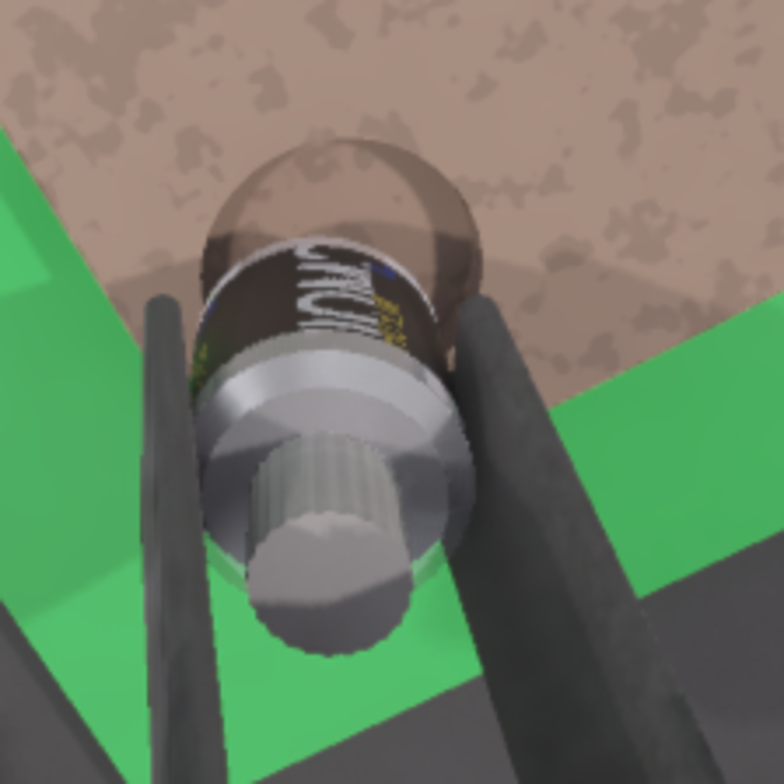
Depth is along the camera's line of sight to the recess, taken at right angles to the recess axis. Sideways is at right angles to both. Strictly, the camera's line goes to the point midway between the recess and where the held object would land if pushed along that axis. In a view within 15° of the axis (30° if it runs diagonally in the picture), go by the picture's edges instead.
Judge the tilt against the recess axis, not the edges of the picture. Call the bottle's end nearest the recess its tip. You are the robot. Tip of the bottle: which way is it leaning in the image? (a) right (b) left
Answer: a
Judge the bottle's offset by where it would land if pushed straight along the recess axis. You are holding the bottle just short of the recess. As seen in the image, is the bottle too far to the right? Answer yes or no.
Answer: No
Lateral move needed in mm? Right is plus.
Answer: 4 mm
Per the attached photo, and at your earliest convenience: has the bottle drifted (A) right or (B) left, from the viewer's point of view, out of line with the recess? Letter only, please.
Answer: B
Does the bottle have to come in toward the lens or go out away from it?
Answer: in
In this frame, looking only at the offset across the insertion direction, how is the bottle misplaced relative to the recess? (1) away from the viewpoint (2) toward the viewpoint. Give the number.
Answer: 1
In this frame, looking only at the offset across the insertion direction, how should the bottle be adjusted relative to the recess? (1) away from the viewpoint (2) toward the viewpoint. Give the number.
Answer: 2
